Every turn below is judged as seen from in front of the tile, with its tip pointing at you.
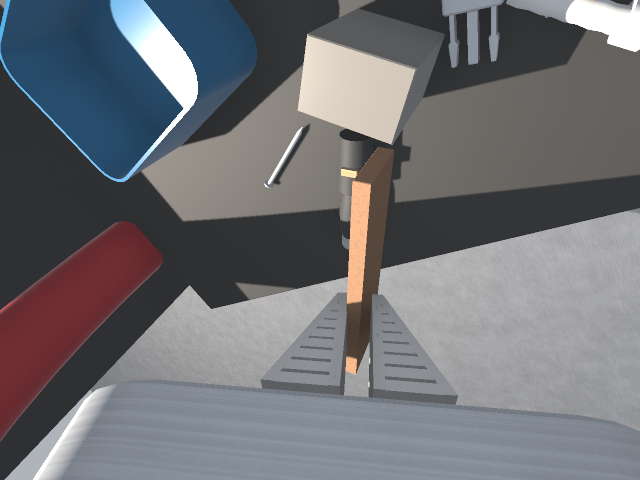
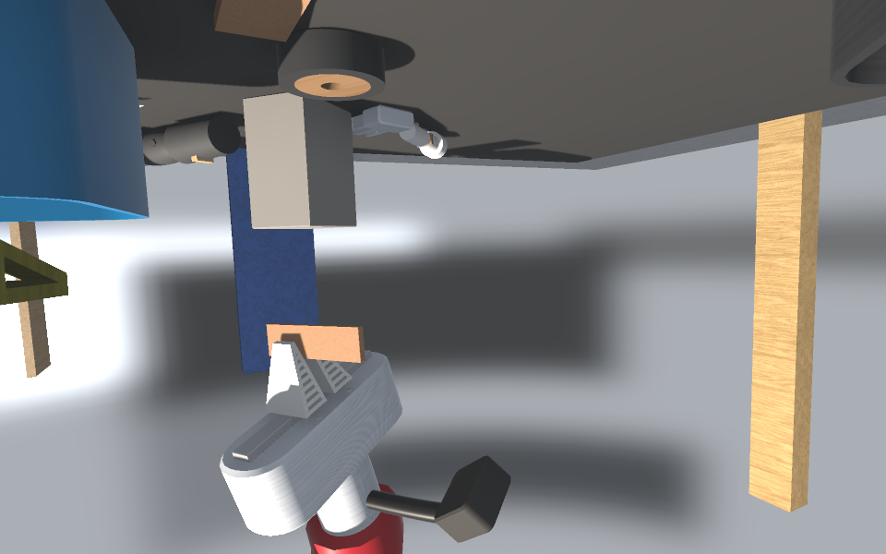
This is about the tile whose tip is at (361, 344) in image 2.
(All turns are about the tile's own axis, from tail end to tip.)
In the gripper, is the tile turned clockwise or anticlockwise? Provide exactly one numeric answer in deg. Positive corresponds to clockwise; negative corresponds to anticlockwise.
17

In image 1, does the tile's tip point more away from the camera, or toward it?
Toward

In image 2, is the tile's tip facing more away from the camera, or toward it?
Toward
